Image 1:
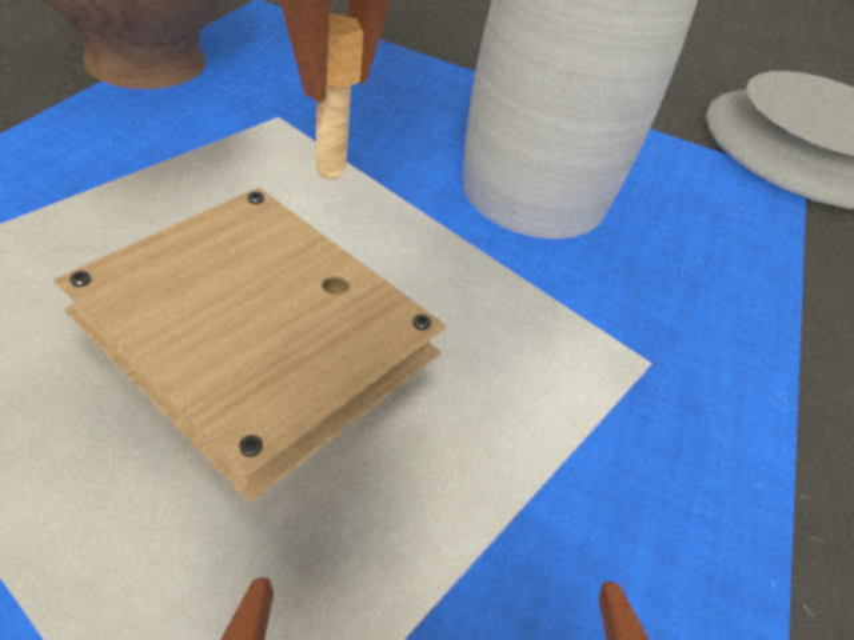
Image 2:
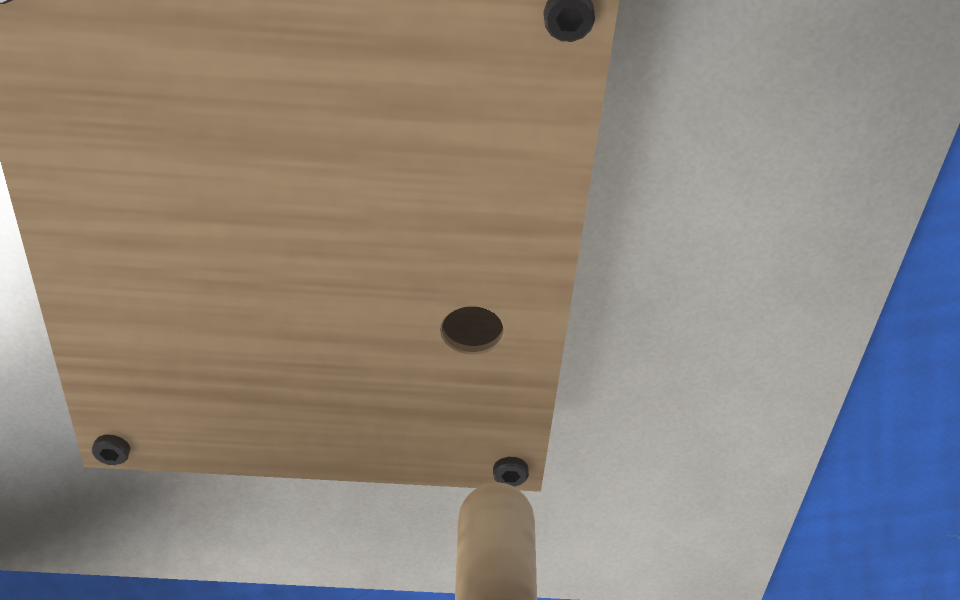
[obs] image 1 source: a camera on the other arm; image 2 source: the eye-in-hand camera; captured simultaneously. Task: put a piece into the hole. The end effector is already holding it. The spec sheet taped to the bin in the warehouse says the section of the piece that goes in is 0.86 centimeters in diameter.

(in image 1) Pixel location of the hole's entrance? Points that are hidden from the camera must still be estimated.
(335, 284)

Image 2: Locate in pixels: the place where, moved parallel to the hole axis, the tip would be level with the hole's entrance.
(497, 293)

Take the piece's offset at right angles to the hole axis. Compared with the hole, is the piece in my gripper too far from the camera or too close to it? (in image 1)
It's too far from the camera.

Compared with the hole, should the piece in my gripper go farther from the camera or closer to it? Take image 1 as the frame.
It should go closer to the camera.

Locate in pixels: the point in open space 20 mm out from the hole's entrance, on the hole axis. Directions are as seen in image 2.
(469, 433)

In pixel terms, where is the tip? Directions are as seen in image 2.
(496, 491)

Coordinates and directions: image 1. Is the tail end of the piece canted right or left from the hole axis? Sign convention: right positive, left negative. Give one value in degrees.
0

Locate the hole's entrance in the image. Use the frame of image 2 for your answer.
(472, 330)

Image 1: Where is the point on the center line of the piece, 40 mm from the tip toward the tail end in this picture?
(335, 40)

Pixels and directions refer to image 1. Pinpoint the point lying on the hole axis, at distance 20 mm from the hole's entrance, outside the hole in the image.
(338, 235)

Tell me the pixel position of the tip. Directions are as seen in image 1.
(330, 177)

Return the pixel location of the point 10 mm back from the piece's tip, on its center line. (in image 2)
(496, 564)

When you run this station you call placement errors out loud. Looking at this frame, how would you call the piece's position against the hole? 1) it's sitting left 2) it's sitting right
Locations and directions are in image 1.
1

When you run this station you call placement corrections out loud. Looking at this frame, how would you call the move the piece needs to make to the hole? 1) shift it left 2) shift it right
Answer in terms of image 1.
2

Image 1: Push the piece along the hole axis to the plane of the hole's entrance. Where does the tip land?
(327, 268)

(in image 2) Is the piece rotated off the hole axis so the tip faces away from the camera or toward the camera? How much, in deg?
0°

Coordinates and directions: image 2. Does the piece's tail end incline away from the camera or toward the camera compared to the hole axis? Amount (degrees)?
0°
